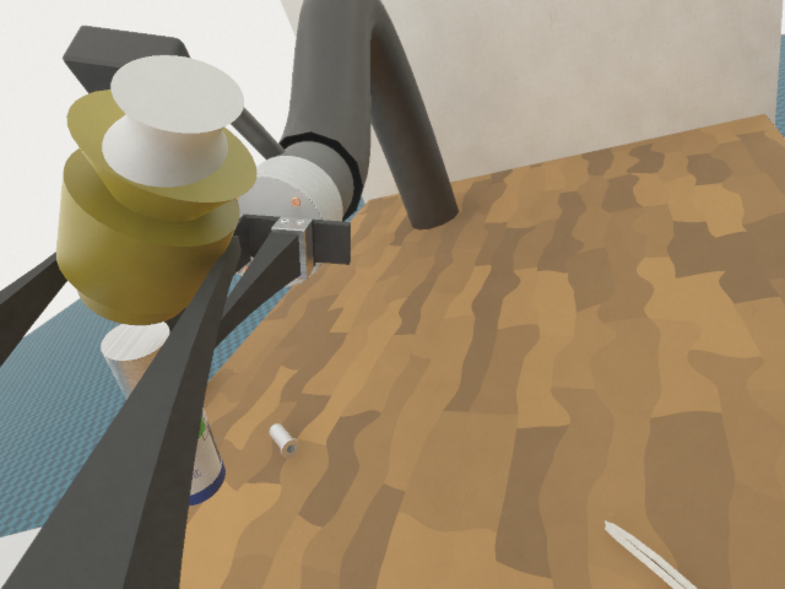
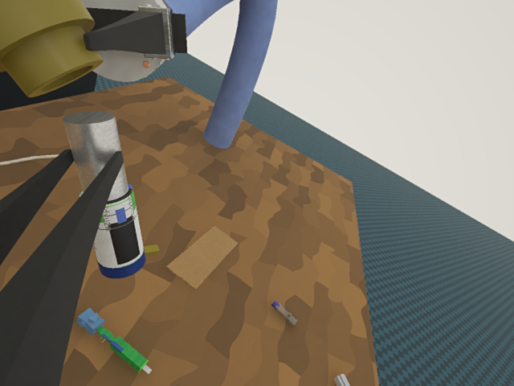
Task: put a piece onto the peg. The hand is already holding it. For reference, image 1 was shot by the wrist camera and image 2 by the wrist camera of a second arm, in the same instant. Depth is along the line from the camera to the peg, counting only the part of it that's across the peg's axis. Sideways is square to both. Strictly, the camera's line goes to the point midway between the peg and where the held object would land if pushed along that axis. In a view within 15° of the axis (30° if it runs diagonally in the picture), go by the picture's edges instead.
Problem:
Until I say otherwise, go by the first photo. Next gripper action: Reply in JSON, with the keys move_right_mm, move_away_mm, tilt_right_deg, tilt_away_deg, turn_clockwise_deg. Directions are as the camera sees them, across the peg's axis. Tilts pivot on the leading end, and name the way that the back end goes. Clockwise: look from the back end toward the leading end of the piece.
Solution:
{"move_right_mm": -5.1, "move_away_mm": -3.1, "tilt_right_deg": -20, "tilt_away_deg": 21, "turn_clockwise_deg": 0}
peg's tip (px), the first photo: (135, 338)
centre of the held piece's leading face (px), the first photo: (135, 286)
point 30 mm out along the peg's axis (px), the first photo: (100, 256)
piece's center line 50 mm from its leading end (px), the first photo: (171, 146)
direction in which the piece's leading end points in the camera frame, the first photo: [-0.50, 0.63, 0.59]
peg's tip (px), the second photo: (89, 117)
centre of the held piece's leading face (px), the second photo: (67, 78)
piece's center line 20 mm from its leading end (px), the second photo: (25, 21)
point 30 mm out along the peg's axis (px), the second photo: (70, 34)
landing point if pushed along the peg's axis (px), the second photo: (78, 120)
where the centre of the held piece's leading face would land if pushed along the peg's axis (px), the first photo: (151, 326)

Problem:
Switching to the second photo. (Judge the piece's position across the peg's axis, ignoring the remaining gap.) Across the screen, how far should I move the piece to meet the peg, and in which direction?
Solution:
4.3 mm to the right

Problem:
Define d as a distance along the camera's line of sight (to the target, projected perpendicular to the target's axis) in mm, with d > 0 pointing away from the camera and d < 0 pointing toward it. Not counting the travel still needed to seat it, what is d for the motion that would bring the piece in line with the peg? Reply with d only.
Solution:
4.2

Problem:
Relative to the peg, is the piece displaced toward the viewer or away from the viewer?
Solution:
Toward the viewer
